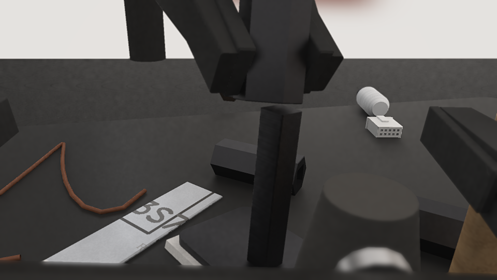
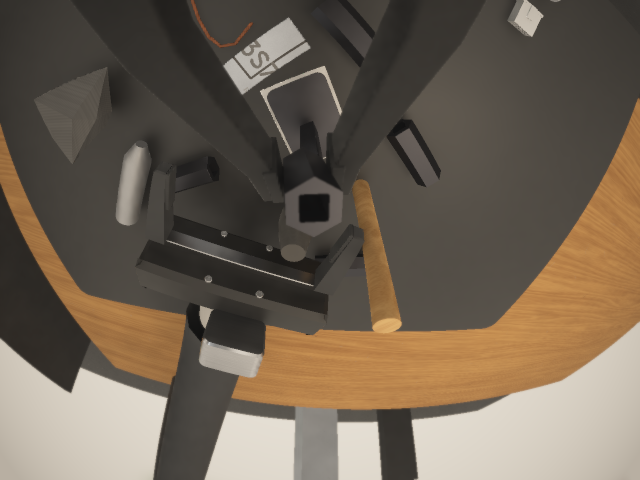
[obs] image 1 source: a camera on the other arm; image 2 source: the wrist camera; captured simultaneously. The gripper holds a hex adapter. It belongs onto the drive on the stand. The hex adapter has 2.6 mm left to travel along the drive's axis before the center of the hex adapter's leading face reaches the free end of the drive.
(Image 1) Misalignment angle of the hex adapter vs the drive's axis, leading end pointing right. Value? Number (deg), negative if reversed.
1.3

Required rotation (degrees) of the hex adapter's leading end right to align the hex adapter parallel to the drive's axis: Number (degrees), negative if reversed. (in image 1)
-1.3

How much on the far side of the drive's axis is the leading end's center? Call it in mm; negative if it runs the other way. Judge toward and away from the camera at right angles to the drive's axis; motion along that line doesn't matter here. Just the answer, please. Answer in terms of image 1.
-2.3

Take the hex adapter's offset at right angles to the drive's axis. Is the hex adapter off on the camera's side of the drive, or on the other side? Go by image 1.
the camera's side

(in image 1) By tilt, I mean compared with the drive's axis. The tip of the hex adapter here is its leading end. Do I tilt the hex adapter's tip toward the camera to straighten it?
No.

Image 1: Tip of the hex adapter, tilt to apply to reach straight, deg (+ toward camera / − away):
-11.0°

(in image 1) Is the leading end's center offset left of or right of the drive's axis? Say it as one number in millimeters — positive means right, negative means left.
-4.5

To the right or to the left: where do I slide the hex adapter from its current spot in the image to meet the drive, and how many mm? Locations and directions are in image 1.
To the right, 4.5 mm

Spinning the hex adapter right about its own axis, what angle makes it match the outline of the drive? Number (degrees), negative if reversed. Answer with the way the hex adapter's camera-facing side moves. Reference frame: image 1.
22.5

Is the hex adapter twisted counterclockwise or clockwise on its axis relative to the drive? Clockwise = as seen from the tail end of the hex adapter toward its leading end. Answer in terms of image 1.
clockwise
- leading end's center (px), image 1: (267,101)
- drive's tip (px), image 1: (281,109)
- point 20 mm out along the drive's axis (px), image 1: (288,42)
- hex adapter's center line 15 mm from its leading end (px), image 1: (271,50)
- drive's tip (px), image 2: (312,165)
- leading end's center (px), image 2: (302,168)
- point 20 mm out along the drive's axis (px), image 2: (315,186)
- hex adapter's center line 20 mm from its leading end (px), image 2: (306,181)
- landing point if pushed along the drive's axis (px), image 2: (302,166)
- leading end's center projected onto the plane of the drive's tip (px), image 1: (266,109)
